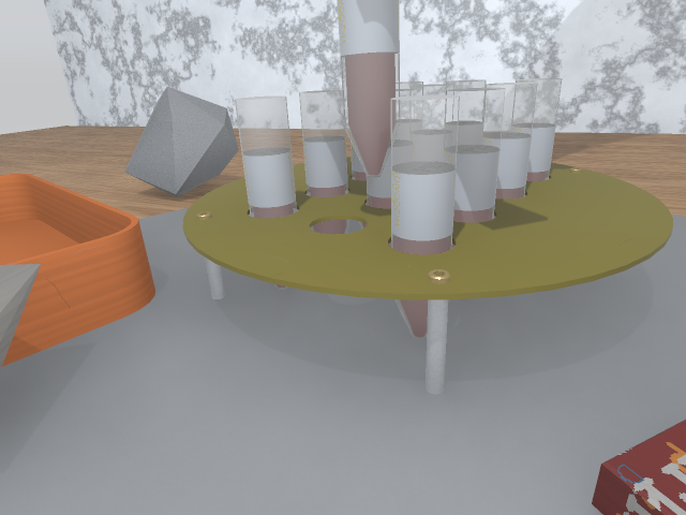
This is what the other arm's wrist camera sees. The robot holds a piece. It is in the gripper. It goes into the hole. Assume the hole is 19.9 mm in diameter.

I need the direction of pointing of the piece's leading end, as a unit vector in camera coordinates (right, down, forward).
[0.06, 0.93, 0.36]
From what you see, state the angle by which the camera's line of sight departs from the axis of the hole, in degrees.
71
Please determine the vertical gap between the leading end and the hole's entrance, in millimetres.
15.1
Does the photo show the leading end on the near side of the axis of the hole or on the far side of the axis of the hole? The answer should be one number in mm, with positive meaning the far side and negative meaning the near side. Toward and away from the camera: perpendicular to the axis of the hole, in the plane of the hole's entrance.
2.8
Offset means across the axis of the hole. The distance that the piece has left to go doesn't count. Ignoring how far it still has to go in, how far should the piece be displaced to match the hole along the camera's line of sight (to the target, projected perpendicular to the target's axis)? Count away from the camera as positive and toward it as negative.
-2.8 mm
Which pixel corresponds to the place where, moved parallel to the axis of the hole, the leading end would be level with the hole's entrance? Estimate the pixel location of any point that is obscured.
(375, 219)
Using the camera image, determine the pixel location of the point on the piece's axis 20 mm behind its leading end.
(371, 112)
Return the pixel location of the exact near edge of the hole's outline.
(337, 234)
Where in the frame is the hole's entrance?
(338, 224)
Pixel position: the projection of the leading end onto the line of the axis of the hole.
(335, 180)
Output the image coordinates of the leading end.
(374, 176)
